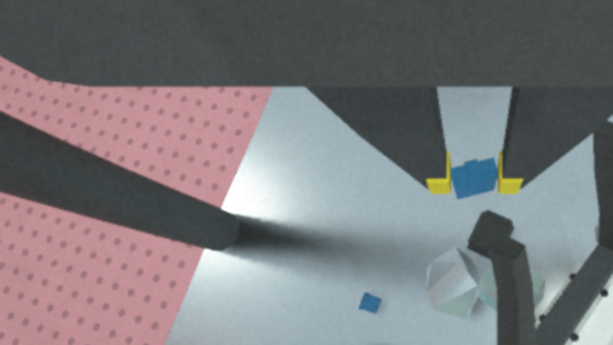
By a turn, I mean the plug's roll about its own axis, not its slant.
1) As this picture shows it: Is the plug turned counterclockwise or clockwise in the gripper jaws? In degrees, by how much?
15° counterclockwise
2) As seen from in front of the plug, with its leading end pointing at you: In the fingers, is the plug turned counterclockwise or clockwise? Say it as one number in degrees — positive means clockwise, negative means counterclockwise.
15
